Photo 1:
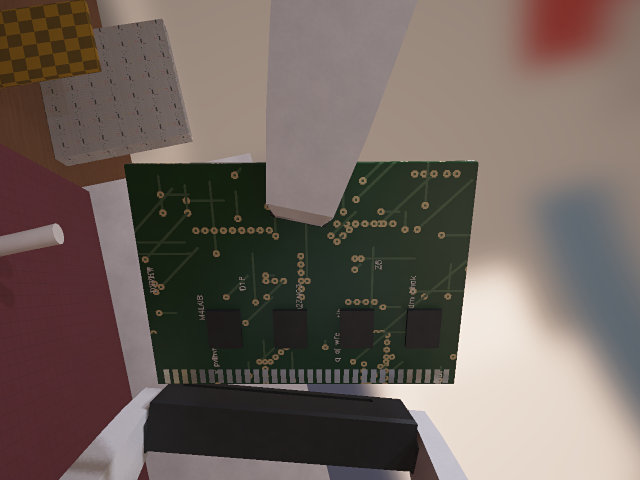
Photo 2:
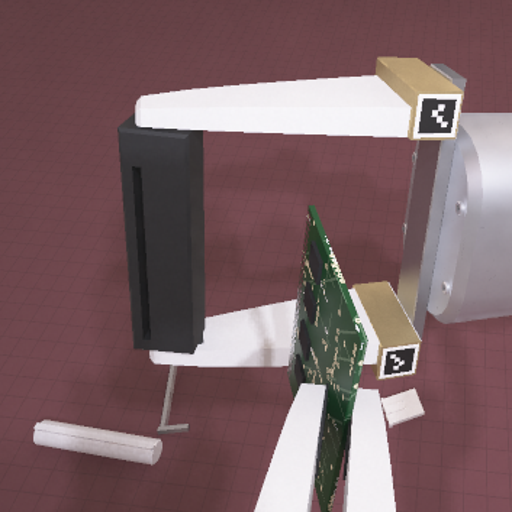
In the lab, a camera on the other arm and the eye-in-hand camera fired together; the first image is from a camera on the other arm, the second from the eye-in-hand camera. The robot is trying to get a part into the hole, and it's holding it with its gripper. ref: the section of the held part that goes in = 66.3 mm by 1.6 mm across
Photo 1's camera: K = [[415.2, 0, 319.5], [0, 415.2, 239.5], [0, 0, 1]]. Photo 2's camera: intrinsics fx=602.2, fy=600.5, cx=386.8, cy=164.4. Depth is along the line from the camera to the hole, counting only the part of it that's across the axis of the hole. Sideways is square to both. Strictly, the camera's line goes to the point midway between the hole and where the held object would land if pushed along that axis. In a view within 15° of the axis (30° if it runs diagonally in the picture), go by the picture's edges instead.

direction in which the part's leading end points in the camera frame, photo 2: [-0.32, -0.52, 0.79]
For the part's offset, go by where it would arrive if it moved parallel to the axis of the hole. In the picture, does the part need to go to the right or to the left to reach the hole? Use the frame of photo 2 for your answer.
It needs to go to the left.
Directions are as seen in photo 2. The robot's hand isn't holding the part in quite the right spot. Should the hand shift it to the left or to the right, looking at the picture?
It should shift it to the left.
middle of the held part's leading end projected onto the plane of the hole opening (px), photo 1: [296, 477]
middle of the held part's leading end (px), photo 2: [299, 296]
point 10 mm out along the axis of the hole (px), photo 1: [281, 364]
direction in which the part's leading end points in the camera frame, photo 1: [0.01, 0.95, 0.32]
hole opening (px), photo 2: [142, 259]
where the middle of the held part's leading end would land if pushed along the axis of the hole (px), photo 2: [308, 257]
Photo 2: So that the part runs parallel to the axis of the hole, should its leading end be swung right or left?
right
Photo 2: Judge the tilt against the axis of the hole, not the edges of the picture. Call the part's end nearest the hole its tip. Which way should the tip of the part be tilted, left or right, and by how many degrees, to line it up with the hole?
Right, 21 degrees
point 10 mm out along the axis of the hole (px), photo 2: [130, 276]
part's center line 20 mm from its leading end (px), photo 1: [303, 302]
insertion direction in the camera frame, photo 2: [0.01, -0.40, 0.91]
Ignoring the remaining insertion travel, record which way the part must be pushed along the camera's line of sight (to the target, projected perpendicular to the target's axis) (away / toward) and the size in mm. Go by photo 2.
Away, 26 mm
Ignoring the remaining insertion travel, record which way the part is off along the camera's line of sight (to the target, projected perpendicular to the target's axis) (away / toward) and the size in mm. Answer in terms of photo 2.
Toward, 26 mm
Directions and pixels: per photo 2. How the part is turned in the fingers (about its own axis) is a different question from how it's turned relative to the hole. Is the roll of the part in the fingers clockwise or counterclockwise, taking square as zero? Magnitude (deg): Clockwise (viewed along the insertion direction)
3° clockwise
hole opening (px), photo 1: [278, 392]
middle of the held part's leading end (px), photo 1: [305, 382]
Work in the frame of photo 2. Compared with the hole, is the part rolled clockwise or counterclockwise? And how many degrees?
2° clockwise
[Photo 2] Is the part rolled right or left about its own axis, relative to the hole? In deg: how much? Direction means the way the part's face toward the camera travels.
2° right
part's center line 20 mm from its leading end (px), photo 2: [314, 347]
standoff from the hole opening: 21 mm
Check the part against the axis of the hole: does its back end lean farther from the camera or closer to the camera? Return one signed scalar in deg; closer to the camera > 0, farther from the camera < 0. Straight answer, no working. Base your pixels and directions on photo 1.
20
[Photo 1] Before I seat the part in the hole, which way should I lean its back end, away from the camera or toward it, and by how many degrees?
Away from the camera, by 20 degrees.
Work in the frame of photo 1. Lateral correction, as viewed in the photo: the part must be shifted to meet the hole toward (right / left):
Left
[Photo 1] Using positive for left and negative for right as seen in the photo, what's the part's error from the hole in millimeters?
-7 mm
